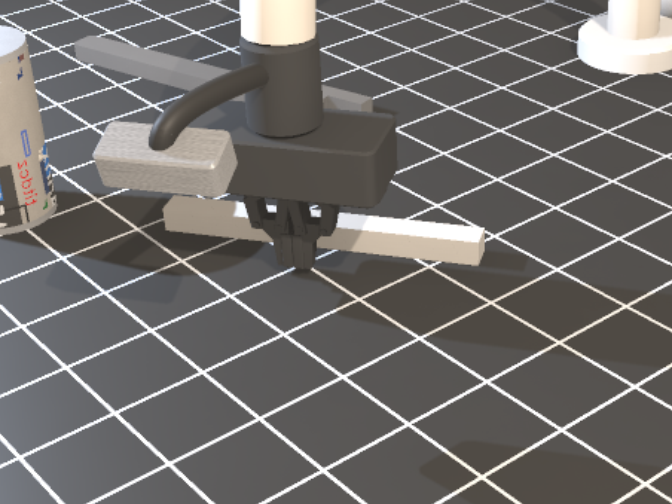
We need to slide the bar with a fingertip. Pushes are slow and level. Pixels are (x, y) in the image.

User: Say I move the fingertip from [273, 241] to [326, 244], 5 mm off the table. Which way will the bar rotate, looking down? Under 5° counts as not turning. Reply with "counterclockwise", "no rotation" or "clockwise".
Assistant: no rotation
